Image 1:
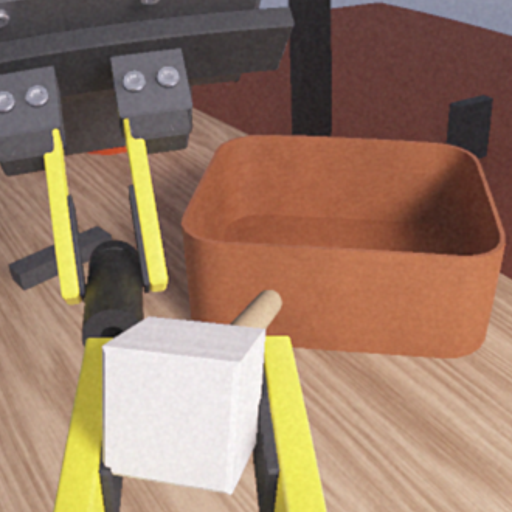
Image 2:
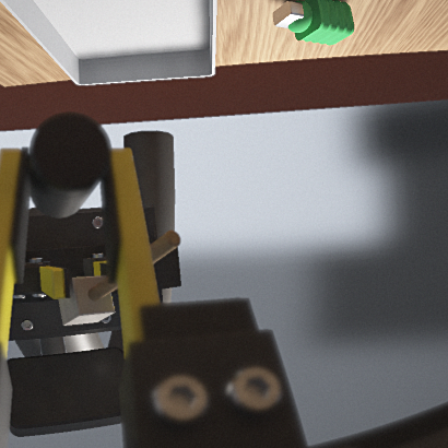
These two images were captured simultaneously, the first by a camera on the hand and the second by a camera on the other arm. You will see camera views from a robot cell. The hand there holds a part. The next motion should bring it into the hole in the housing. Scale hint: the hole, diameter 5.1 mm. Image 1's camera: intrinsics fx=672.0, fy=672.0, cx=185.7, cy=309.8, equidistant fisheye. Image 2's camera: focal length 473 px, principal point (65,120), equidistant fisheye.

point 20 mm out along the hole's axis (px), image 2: (53,202)
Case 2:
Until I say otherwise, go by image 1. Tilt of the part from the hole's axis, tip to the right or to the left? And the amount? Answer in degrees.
right, 18 degrees
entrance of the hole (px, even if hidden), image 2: (58,189)
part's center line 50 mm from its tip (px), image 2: (88,298)
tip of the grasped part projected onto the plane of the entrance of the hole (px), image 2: (188,233)
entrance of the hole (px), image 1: (113,337)
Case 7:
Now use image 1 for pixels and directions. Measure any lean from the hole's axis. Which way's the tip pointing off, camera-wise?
Away from the camera.
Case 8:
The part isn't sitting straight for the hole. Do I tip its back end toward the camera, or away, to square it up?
Away
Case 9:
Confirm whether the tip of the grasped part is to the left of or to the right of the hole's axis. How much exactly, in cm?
right, 2.96 cm
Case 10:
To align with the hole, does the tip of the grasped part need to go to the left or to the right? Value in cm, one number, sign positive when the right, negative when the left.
-2.96
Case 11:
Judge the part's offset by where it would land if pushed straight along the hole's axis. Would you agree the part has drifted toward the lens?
Yes
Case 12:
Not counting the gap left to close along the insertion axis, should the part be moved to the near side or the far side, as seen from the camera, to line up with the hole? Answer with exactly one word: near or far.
far
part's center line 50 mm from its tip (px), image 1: (194,389)
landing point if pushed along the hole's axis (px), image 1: (258,274)
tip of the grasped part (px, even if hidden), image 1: (269,301)
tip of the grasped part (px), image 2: (174,237)
